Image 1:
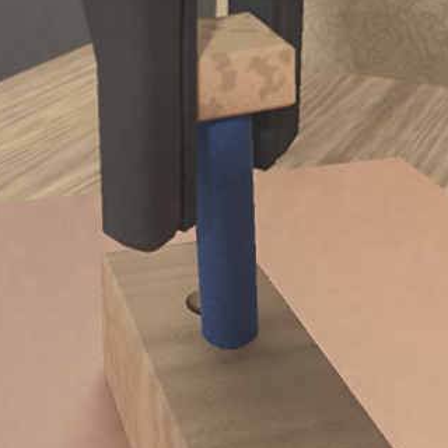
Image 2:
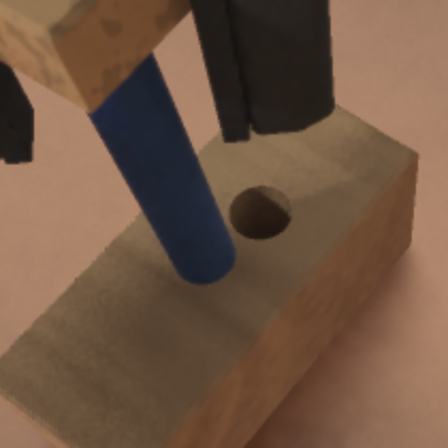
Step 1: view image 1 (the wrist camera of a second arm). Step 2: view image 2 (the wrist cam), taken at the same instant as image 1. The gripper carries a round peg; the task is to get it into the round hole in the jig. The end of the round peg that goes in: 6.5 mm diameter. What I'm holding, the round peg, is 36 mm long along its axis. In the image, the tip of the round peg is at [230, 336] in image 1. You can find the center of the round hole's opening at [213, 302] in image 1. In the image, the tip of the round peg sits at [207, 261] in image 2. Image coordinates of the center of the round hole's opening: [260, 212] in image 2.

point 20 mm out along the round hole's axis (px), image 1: [215, 151]
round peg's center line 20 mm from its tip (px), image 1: [222, 181]
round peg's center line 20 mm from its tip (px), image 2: [140, 125]
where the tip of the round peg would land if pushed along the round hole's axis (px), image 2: [208, 263]
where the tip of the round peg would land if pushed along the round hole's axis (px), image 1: [230, 339]

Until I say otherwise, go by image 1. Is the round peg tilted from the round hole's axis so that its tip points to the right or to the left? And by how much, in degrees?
3 degrees right

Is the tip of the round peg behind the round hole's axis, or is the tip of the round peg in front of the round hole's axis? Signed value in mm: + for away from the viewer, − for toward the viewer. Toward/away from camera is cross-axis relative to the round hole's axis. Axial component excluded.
-8

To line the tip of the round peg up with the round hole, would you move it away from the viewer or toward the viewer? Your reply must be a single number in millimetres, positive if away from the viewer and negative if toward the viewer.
8

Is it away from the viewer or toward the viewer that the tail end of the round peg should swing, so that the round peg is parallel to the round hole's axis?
away

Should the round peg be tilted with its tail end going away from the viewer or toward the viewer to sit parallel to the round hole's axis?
away

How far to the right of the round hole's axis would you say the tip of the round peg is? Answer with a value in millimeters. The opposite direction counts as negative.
2
